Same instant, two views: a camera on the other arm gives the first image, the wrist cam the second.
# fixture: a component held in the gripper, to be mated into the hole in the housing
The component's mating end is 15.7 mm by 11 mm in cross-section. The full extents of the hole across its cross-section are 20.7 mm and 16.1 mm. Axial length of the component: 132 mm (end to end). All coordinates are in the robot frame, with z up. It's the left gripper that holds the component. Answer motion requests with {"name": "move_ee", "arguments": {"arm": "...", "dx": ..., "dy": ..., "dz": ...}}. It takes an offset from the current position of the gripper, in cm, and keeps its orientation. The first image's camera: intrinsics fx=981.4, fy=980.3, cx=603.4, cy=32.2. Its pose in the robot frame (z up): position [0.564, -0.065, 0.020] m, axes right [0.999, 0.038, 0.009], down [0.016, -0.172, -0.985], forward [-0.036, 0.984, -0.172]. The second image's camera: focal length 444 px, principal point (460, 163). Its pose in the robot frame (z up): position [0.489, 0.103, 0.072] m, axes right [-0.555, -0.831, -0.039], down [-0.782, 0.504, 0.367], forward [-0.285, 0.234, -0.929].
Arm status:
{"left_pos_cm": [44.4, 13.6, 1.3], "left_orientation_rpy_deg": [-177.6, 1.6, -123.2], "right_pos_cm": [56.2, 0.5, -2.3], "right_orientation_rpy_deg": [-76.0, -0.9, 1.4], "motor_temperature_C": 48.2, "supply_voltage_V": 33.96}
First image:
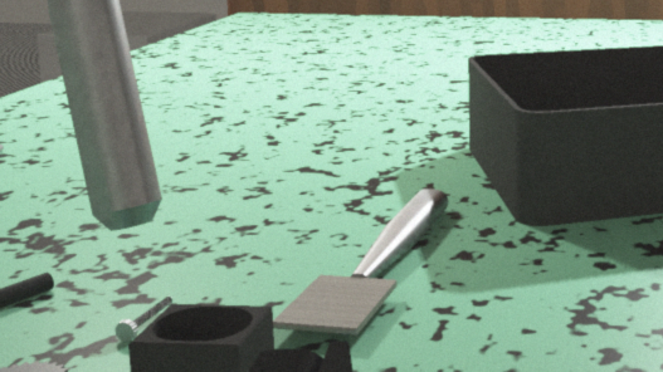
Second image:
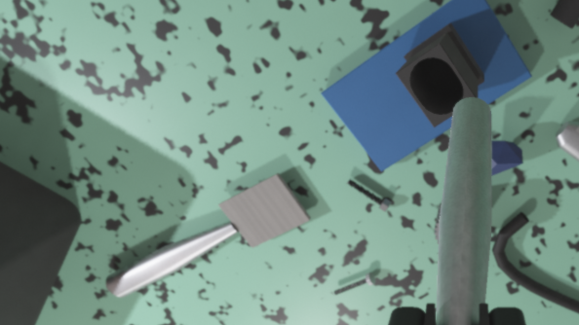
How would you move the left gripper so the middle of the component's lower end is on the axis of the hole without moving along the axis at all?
{"name": "move_ee", "arguments": {"arm": "left", "dx": 0.9, "dy": 0.9, "dz": 0.0}}
